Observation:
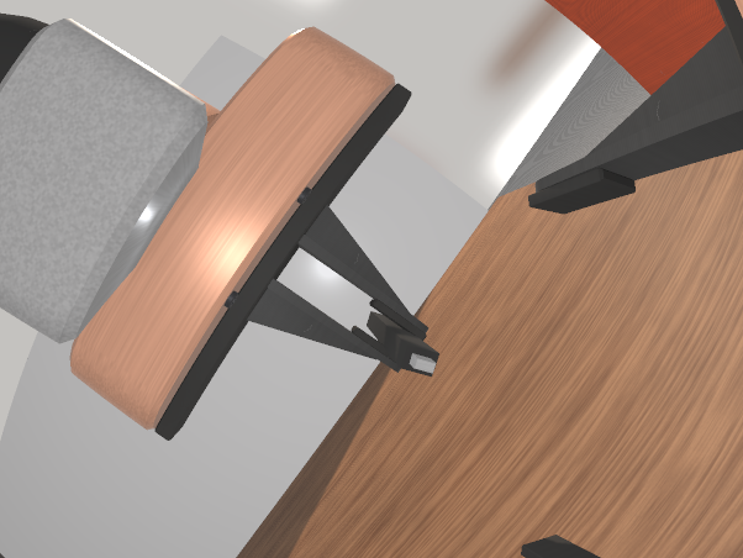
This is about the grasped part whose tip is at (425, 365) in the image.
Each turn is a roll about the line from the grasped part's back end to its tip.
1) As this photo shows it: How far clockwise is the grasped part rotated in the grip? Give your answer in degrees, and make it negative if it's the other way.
-19
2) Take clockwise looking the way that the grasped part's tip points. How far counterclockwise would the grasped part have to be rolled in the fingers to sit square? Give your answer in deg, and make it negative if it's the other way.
19
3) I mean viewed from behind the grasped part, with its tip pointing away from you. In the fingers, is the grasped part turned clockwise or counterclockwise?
clockwise
